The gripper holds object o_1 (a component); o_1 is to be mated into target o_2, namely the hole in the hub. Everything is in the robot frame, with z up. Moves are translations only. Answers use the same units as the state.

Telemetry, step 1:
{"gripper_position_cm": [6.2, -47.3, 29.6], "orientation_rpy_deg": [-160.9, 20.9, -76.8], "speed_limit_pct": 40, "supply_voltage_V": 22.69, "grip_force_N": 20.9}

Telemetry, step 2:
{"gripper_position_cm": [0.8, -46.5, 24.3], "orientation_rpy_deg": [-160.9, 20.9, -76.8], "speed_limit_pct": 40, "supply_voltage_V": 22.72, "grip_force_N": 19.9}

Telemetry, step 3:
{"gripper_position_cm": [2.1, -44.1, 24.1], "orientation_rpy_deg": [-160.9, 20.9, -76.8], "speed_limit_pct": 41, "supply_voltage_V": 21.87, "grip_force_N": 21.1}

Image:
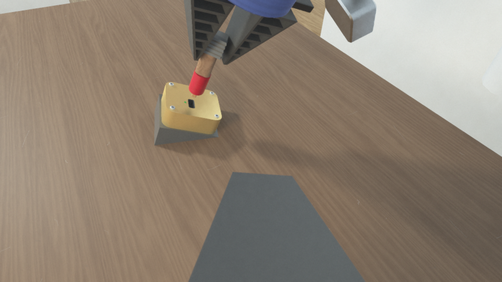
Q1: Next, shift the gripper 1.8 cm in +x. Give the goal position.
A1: [3.9, -44.1, 24.1]
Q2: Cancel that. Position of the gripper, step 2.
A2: [0.8, -46.5, 24.3]
